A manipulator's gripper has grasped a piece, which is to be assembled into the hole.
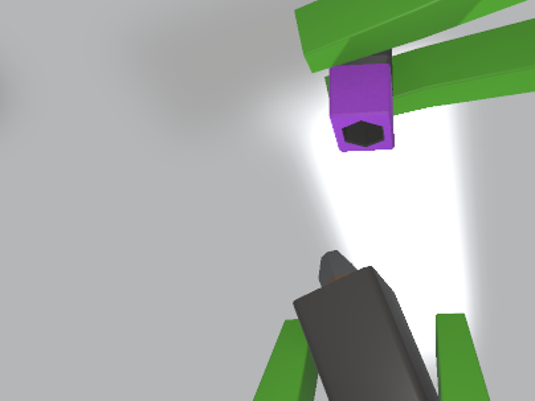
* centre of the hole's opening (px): (363,134)
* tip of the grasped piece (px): (330,255)
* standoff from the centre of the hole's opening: 22.7 mm
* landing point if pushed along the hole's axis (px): (329,136)
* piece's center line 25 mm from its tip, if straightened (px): (331,396)
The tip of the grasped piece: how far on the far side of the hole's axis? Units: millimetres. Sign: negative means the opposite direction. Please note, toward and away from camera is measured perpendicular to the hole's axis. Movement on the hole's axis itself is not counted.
1.0
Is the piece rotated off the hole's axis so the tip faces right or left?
left
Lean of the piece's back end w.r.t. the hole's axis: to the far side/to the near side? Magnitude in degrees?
near side, 5 degrees
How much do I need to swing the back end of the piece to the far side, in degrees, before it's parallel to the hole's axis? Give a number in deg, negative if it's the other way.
5
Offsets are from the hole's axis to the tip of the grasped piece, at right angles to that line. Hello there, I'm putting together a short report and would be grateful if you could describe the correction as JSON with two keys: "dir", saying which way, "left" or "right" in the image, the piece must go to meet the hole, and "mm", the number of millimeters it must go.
{"dir": "right", "mm": 6.2}
